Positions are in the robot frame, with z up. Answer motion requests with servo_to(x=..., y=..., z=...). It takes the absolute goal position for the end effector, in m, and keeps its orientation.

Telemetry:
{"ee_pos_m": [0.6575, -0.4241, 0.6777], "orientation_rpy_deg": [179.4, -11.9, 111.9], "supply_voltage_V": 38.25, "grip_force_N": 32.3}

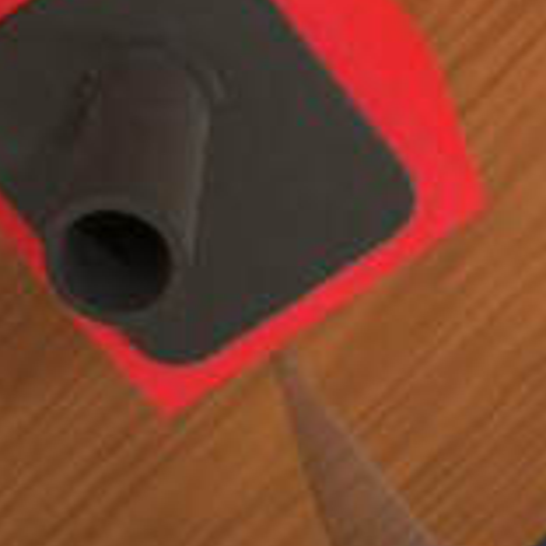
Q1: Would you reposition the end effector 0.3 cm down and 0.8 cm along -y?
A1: servo_to(x=0.6575, y=-0.4321, z=0.6747)
